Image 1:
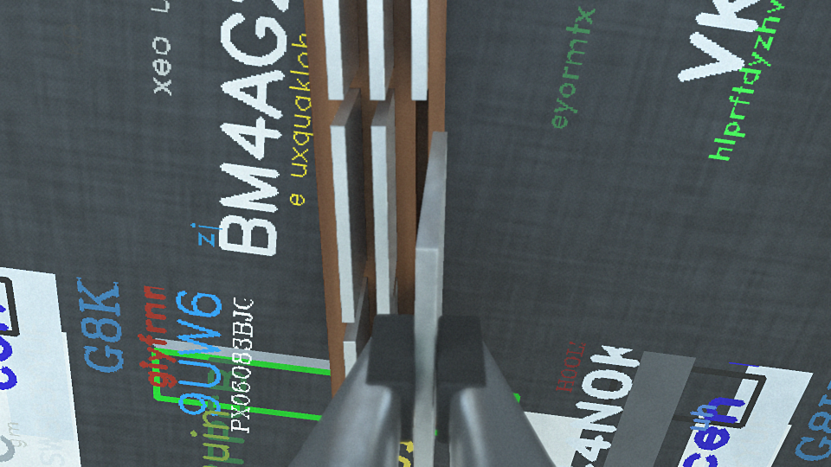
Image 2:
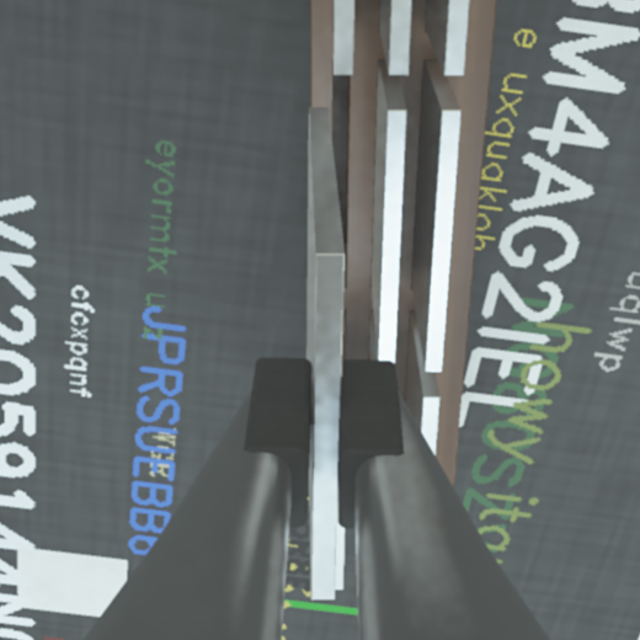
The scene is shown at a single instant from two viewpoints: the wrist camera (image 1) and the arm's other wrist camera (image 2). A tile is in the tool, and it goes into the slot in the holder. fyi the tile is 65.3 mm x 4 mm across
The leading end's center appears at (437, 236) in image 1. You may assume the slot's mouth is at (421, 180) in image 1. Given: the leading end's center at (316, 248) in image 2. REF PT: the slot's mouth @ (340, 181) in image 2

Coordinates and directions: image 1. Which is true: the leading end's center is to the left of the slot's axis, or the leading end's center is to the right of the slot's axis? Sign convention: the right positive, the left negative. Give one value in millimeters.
+5.5

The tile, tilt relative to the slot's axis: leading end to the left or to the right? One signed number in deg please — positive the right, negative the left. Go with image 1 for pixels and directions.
+2.4

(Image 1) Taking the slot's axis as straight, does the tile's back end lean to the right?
no
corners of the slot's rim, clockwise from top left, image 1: (415, 88), (428, 88), (427, 261), (415, 261)
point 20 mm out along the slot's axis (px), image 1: (420, 202)
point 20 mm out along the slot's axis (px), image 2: (340, 210)
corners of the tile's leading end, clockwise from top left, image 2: (308, 106), (328, 107), (323, 370), (306, 370)
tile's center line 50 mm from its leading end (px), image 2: (322, 371)
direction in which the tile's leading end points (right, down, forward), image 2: [-0.01, -0.43, 0.90]
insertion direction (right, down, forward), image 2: [0.03, -0.44, 0.90]
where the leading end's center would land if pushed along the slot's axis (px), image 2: (319, 177)
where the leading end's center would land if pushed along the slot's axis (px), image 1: (437, 182)

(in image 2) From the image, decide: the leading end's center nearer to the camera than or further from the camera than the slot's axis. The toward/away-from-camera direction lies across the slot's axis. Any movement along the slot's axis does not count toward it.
nearer

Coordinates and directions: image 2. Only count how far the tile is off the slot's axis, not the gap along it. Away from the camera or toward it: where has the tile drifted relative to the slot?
Toward it
